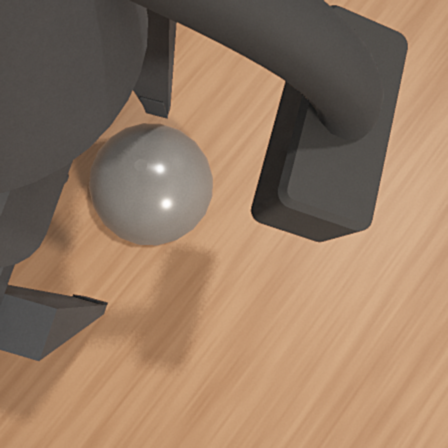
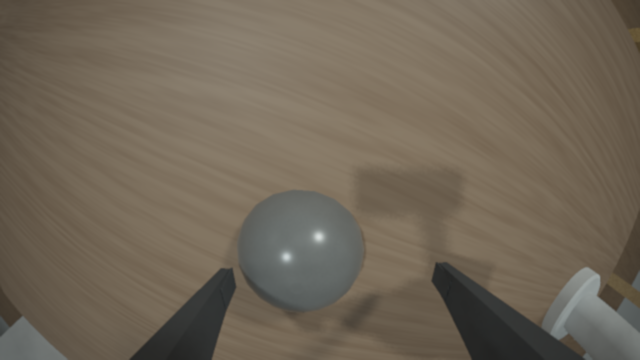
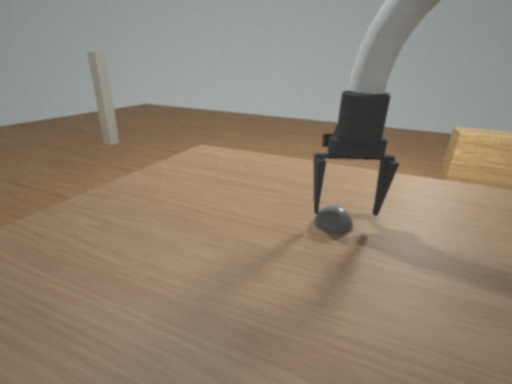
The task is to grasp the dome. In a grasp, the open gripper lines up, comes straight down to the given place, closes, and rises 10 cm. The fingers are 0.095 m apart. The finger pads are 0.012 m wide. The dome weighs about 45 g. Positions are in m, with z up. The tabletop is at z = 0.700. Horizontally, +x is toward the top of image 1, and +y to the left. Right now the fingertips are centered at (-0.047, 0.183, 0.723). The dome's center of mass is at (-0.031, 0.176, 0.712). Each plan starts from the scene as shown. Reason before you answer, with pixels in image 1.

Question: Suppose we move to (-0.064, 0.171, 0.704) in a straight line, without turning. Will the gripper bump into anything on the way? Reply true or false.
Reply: Path of the gripper's tip: (127, 203) to (158, 244)
Height above the table: 0.023 m to 0.004 m
After 0.007 m, a finger hits the dome at (158, 125).
Answer: true

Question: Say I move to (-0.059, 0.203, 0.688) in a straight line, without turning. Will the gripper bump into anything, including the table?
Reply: Path of the gripper's tip: (127, 203) to (105, 239)
Height above the table: 0.023 m to -0.012 m
After 0.006 m, a finger hits the dome at (158, 124).
Answer: Yes.
